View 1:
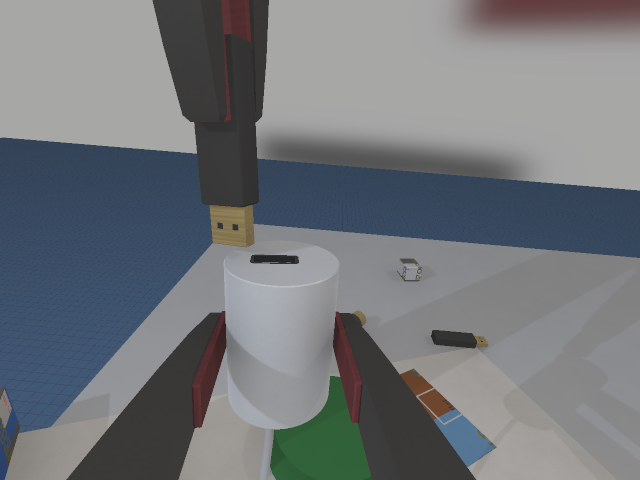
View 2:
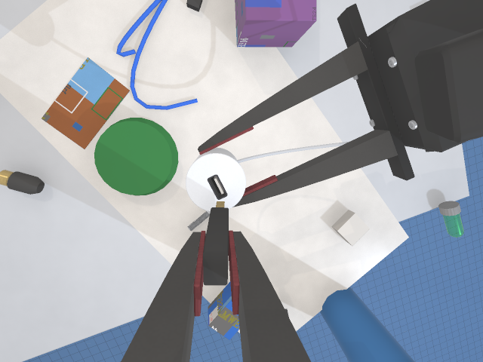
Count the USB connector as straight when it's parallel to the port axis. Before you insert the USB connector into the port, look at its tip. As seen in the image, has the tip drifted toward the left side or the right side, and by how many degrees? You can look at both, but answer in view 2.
The right side, 2 degrees
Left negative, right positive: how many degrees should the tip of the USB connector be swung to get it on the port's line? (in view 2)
-2°
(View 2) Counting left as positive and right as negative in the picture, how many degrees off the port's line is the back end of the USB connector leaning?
2°
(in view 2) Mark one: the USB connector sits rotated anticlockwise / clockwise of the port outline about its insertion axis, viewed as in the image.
clockwise
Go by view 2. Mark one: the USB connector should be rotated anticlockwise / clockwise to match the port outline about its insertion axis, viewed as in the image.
anticlockwise
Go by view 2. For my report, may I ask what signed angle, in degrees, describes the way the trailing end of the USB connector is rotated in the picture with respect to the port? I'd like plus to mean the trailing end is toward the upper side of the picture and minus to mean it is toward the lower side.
-5°
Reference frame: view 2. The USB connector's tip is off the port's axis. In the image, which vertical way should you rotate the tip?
Down
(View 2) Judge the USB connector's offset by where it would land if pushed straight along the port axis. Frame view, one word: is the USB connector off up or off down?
down
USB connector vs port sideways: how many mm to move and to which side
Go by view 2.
1.5 mm, left
